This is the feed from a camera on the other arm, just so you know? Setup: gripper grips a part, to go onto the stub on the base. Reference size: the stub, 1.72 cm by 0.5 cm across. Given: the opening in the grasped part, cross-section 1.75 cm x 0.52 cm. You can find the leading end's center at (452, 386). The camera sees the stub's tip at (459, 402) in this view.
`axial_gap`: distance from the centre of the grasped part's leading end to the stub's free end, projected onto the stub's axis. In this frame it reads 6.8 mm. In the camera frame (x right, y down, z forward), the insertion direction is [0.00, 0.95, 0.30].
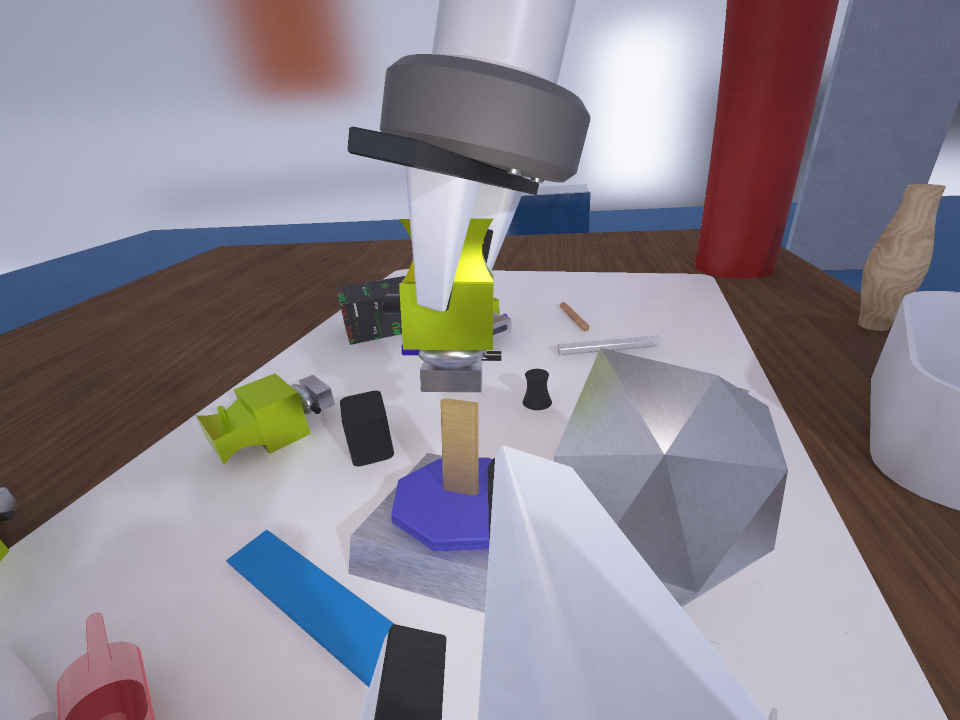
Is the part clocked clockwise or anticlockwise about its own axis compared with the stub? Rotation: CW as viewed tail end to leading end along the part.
Anticlockwise
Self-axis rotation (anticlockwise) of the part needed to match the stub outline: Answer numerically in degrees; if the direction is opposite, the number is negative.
-17
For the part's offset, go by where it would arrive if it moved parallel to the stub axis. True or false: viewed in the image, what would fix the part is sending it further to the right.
True
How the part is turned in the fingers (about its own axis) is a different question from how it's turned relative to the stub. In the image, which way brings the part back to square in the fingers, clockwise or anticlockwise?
clockwise
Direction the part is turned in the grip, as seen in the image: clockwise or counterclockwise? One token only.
counterclockwise
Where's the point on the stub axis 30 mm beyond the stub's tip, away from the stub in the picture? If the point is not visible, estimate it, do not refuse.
(458, 334)
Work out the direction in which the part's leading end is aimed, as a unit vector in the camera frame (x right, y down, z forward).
[0.00, 0.95, 0.30]
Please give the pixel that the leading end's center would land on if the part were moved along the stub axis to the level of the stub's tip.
(452, 401)
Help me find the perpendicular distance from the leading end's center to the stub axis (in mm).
3
